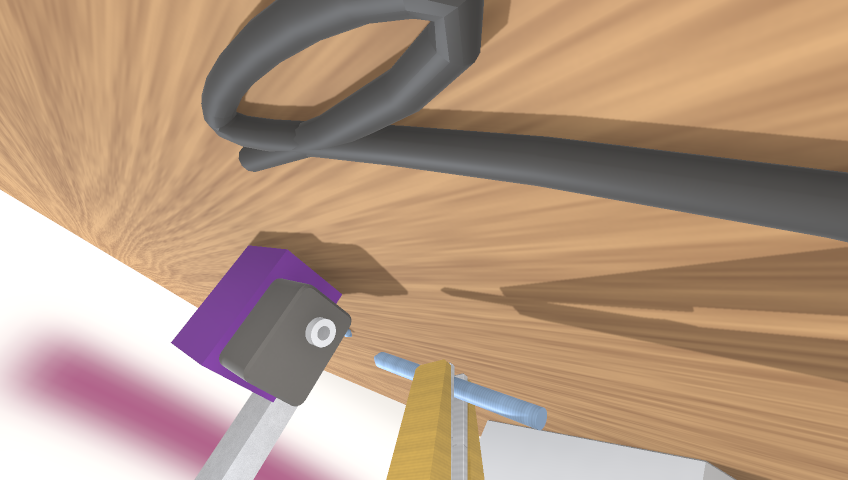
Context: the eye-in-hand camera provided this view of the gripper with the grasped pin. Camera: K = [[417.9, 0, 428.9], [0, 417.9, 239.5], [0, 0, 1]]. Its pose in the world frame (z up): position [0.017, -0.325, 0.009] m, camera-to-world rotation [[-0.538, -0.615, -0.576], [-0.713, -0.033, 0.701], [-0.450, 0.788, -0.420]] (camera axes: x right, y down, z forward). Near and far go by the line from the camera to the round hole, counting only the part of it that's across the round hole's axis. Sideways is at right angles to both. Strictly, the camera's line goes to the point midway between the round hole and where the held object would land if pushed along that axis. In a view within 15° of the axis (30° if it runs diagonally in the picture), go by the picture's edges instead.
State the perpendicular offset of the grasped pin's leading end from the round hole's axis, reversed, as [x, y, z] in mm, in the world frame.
[0.8, 0.0, -1.5]
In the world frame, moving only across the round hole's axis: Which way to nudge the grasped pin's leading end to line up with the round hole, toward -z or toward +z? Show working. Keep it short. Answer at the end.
Move toward the bottom of the picture ≈ -1.6 mm, along [-0.21, 0.00, 0.98]
Move away from the viewer ≈ -0.4 mm, along [-0.98, 0.00, -0.21]
z: -1.6 × 0.98 + -0.4 × -0.21 = -1.5 mm
Answer: -z
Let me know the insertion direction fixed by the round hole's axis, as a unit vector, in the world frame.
[0.00, 1.00, 0.00]
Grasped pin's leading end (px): (375, 357)
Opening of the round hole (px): (323, 333)
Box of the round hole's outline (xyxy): [317, 325, 330, 340]
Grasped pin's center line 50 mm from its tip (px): (518, 410)
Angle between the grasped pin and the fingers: 63°
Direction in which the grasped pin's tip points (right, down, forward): [-0.71, -0.03, 0.70]
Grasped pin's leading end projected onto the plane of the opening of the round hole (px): (322, 338)
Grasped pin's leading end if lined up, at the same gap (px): (376, 351)
